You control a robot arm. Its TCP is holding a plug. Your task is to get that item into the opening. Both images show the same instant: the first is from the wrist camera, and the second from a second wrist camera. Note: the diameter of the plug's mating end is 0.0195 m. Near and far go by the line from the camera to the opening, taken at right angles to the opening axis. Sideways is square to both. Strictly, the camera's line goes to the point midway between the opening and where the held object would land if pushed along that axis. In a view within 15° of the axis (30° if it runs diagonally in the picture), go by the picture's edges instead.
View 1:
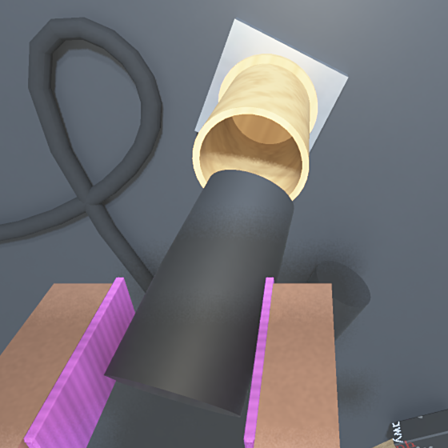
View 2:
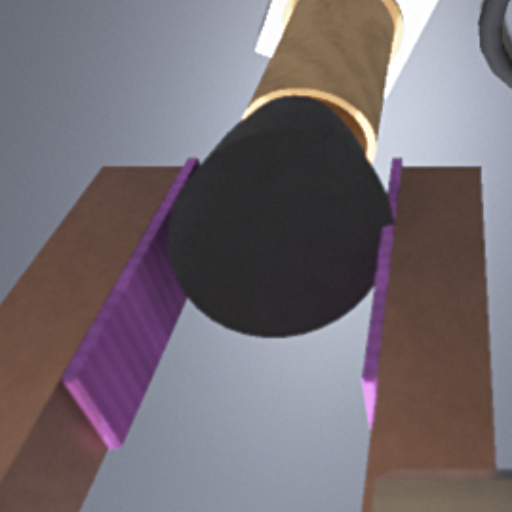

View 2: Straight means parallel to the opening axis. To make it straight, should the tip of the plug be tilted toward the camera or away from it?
The tip should be tilted 32° toward the camera.
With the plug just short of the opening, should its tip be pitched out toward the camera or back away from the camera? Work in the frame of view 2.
Out toward the camera
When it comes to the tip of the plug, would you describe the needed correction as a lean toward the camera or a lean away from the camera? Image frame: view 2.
Toward
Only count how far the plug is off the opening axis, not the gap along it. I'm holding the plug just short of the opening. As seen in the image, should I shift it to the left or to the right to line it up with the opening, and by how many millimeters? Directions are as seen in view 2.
To the right, 1.9 mm
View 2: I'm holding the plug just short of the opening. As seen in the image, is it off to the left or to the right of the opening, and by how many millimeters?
To the left, 1.9 mm
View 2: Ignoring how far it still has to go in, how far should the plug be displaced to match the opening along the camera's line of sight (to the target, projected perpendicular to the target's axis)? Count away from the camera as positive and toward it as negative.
+3.7 mm
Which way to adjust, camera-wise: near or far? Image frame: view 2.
Far.
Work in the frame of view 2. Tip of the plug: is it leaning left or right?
Left.
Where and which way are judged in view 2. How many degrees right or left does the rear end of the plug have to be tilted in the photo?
3° left.
